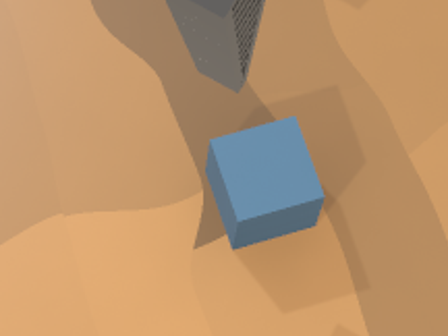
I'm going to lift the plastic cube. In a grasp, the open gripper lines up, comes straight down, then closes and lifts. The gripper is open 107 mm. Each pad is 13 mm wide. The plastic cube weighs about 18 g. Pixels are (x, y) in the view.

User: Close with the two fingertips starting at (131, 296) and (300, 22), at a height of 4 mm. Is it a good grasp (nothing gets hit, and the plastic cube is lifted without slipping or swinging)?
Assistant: No
